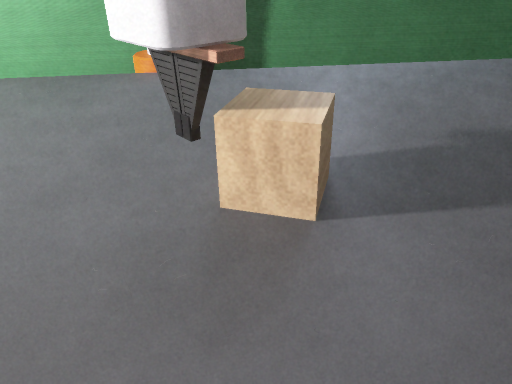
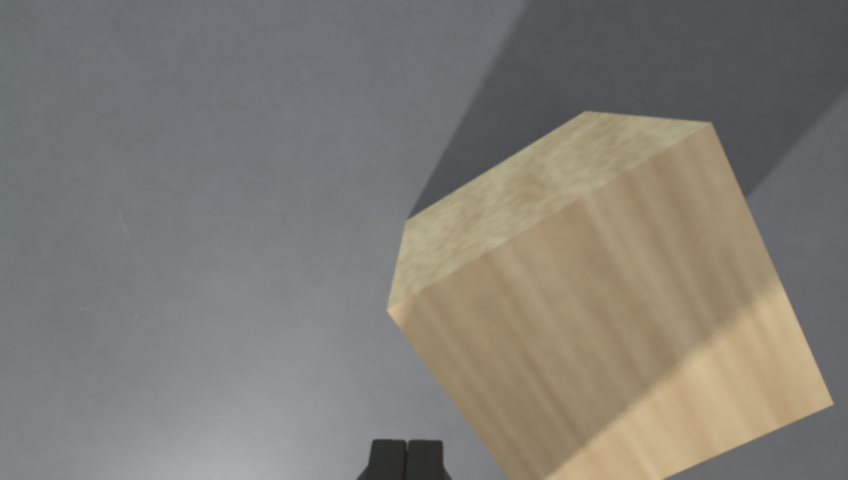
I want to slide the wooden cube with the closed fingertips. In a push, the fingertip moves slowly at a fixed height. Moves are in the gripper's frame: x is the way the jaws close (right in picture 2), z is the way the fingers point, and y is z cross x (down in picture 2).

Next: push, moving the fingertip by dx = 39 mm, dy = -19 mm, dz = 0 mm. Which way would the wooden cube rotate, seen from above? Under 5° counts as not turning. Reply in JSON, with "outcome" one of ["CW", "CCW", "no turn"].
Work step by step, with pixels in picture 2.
The push goes from (407, 450) to (563, 392).
In picture 2, it goes mostly right.
The center of mass is at (568, 290). Projected to the push's height, it's at (579, 306).
The push's line passes below the center of mass.
Pushing right, below the center of mass, turns it counterclockwise.
Answer: {"outcome": "CCW"}
